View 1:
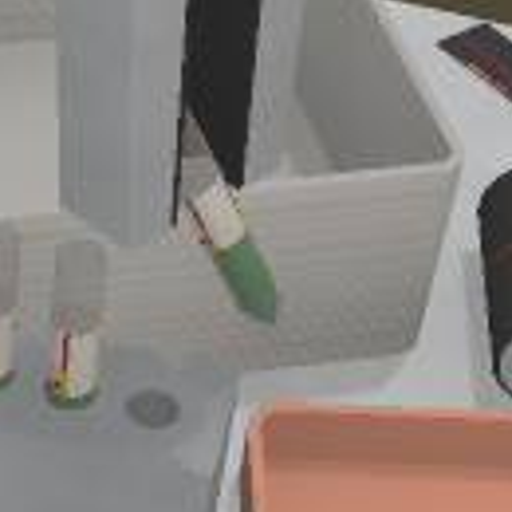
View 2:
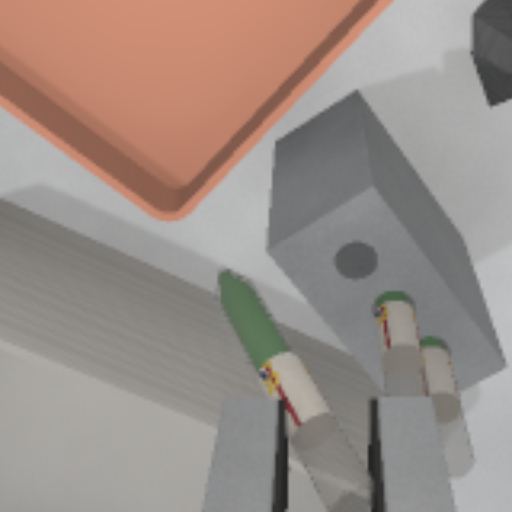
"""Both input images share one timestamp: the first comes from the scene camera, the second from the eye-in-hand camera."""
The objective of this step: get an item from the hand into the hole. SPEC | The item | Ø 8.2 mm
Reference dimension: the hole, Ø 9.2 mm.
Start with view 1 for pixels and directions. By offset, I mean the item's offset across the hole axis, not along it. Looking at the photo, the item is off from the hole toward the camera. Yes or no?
No
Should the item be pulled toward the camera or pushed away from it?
pulled
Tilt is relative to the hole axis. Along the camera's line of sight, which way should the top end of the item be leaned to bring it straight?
Away from the camera
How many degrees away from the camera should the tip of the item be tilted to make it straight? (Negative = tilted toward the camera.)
-14.8°
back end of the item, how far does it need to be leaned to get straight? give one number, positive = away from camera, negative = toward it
+14.8°
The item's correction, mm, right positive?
-17.9 mm
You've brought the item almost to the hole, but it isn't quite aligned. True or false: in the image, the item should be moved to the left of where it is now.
True
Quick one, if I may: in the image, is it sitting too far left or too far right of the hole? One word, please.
right
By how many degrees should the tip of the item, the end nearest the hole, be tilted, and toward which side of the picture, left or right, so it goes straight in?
22.8° to the left
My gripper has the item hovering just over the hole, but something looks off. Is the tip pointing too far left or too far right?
Too far right.
